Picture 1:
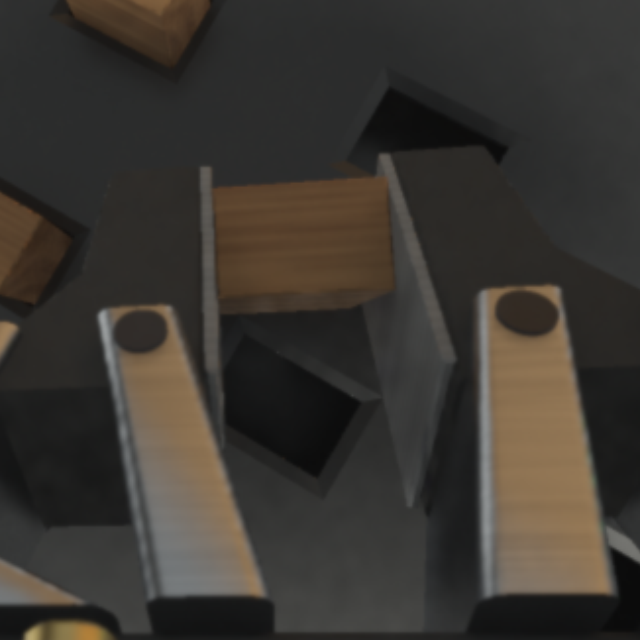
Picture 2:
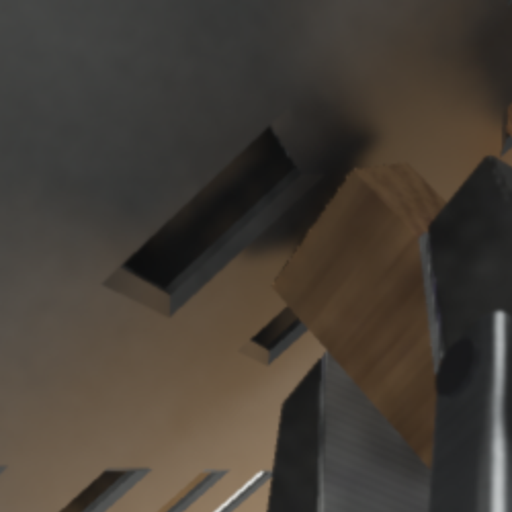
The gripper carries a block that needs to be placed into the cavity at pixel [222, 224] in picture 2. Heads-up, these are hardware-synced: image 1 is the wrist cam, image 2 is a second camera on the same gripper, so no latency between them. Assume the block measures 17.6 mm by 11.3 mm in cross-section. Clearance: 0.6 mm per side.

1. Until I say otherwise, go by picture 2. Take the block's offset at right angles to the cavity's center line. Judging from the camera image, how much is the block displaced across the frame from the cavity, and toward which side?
9.1 mm toward the right
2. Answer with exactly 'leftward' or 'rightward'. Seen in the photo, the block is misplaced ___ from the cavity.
rightward
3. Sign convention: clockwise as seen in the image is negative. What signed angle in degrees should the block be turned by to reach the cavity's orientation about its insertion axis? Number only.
-33
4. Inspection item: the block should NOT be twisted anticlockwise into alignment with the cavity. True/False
True
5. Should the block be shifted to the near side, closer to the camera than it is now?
Yes
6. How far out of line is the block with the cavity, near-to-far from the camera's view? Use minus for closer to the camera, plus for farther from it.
+16.5 mm
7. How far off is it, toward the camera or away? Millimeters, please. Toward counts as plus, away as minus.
-16.5 mm
